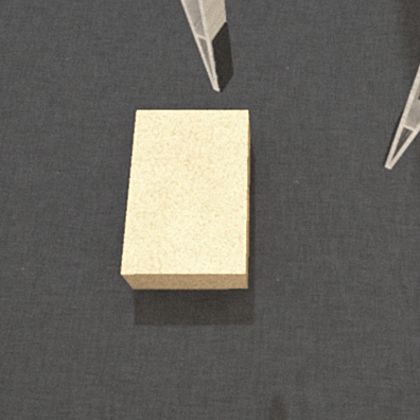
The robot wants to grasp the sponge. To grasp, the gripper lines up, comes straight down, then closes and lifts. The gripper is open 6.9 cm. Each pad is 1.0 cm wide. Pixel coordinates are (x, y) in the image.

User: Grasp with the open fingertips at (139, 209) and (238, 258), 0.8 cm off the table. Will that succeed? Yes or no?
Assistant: No
